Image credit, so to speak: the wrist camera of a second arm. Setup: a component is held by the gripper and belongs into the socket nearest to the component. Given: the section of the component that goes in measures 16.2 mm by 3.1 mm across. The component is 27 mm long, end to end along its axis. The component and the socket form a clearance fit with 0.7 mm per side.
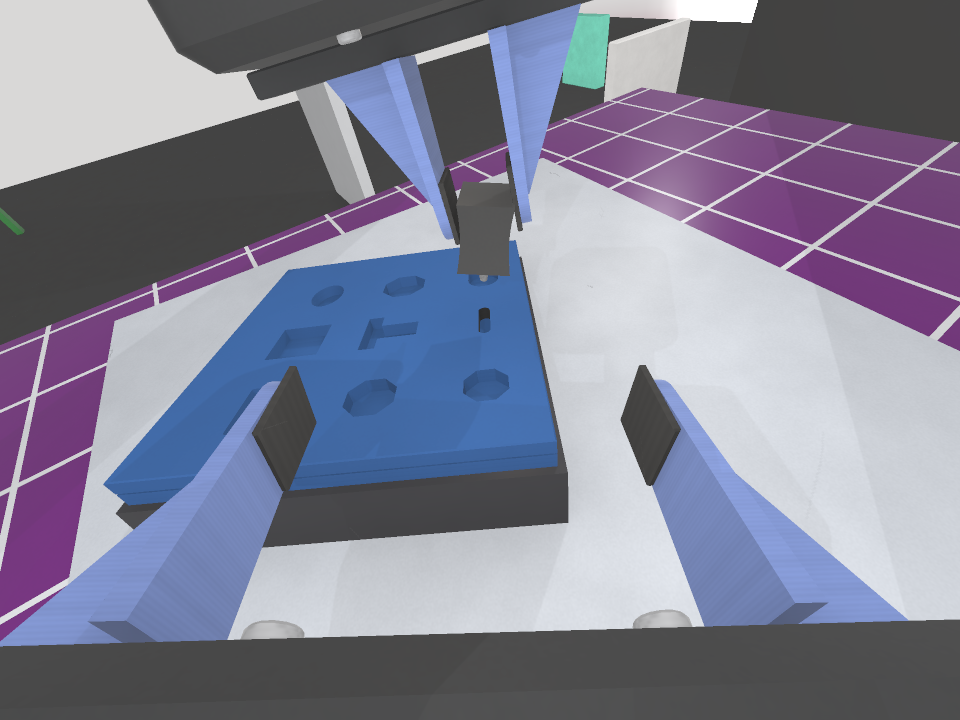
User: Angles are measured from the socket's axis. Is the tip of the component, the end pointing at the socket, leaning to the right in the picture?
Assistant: No

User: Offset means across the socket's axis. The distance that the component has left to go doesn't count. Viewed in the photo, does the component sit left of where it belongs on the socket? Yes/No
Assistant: No

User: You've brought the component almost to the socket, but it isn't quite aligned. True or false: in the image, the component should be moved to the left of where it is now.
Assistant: True
